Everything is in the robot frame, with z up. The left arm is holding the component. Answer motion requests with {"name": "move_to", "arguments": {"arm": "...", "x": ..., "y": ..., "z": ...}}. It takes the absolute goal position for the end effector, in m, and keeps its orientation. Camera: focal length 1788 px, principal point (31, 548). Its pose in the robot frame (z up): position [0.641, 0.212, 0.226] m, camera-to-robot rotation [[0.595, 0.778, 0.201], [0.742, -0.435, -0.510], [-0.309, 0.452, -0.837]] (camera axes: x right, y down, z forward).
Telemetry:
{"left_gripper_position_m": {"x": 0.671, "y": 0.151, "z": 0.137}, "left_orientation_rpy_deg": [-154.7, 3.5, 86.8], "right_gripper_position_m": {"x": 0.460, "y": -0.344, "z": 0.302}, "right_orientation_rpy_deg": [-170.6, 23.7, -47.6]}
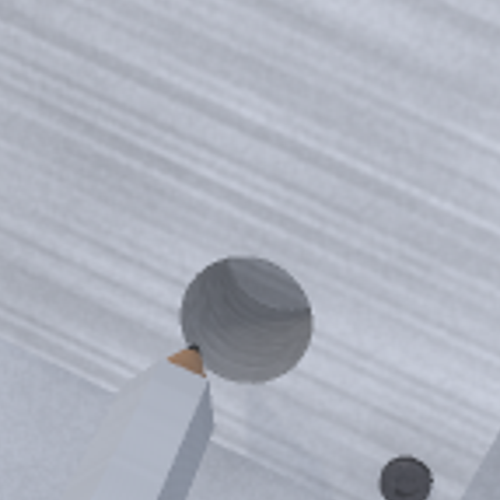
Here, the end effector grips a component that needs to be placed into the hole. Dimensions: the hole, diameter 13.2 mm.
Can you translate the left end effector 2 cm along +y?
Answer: {"name": "move_to", "arguments": {"arm": "left", "x": 0.671, "y": 0.171, "z": 0.137}}
